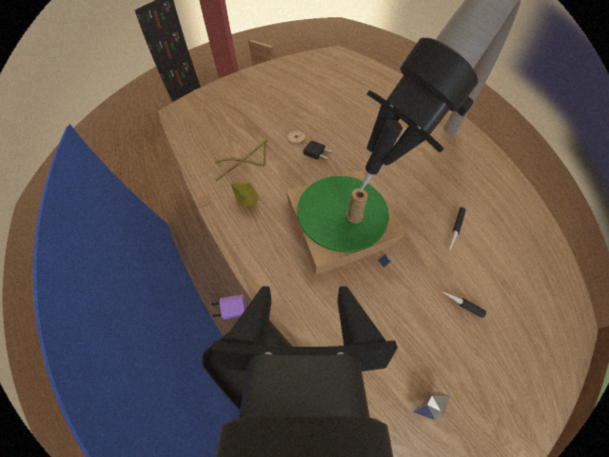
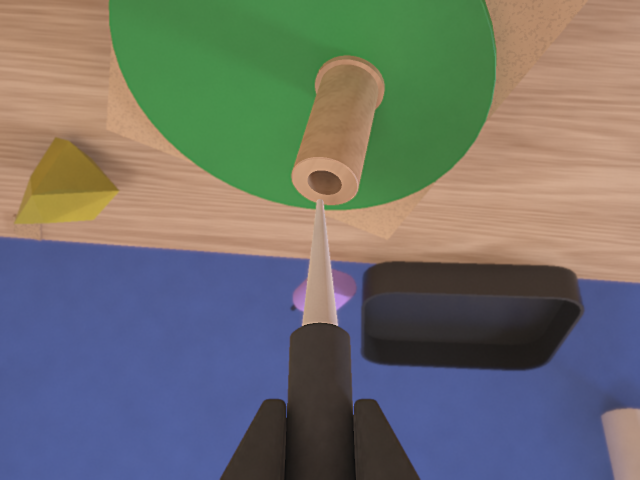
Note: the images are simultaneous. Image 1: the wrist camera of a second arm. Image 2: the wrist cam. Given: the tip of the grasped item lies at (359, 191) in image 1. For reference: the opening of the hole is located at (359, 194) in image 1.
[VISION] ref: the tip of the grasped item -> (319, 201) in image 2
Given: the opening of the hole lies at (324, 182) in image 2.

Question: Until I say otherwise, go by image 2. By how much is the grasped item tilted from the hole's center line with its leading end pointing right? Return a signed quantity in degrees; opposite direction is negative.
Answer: -11
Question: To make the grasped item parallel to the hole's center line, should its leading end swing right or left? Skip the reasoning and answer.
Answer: right
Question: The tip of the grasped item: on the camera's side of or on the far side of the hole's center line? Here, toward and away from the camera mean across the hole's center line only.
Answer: far side
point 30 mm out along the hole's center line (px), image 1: (363, 179)
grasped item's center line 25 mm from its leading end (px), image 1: (365, 181)
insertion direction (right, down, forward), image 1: [0.05, 0.52, 0.85]
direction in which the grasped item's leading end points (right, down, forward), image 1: [-0.07, 0.38, 0.92]
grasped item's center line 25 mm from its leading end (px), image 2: (319, 265)
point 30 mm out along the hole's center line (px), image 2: (305, 255)
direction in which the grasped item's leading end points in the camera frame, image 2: [0.00, -0.80, 0.60]
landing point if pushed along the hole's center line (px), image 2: (324, 185)
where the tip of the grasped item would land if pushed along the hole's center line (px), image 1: (359, 194)
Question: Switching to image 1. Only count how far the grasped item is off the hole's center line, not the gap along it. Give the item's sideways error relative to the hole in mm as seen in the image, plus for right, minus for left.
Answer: -0.9 mm
